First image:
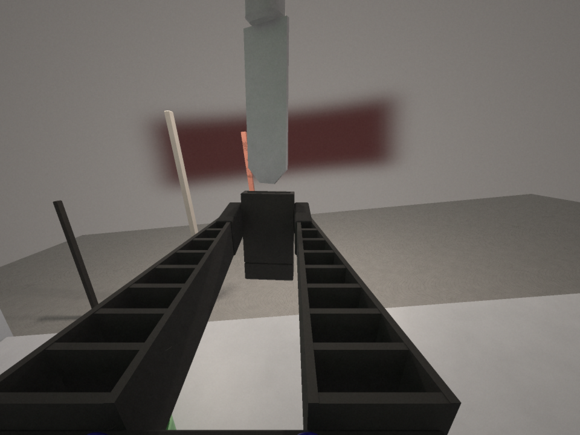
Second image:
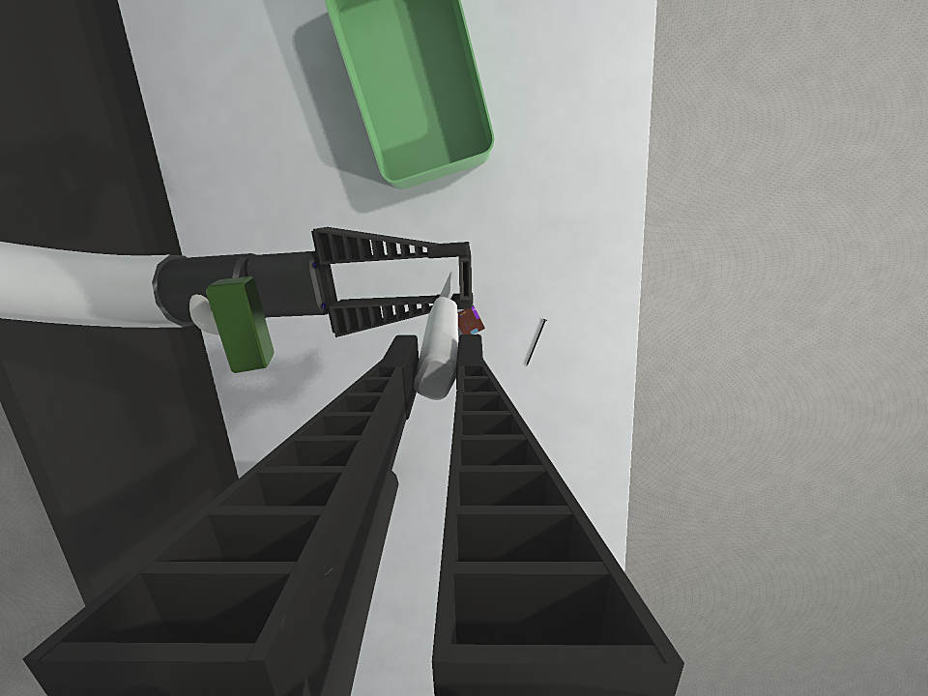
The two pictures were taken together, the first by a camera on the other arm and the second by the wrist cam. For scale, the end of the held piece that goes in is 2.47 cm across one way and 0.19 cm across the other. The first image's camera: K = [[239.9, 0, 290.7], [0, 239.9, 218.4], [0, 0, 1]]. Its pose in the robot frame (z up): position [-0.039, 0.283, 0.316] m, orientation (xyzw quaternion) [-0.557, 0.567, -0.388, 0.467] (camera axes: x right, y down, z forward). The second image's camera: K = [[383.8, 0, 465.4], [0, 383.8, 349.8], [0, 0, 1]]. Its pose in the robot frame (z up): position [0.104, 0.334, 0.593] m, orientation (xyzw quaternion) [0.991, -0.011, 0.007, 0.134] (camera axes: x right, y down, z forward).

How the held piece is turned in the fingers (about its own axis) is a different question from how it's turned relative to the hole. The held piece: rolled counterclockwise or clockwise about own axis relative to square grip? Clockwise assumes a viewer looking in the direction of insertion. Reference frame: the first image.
clockwise
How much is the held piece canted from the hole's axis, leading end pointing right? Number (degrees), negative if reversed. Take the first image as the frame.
-1
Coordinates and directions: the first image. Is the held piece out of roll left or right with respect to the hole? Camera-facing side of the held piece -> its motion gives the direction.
left
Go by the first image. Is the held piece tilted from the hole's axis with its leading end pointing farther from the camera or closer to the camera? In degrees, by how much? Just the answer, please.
1° closer
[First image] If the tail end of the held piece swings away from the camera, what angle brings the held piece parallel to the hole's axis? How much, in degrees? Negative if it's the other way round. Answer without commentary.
-1
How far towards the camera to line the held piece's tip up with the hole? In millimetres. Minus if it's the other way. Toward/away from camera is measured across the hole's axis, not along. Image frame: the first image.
-15
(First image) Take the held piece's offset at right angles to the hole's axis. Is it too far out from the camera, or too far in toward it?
Too far in toward the camera, 15 mm.
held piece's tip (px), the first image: (267, 183)
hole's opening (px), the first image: (268, 192)
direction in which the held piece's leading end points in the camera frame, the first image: [-0.01, 0.97, 0.26]
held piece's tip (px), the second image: (445, 284)
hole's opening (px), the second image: (465, 279)
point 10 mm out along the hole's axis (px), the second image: (465, 282)
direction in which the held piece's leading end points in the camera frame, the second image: [-0.03, -0.37, 0.93]
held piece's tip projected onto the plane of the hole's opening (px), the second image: (445, 282)
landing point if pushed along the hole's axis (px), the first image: (267, 197)
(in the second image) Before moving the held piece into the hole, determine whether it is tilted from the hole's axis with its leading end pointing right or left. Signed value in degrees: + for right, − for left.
-1
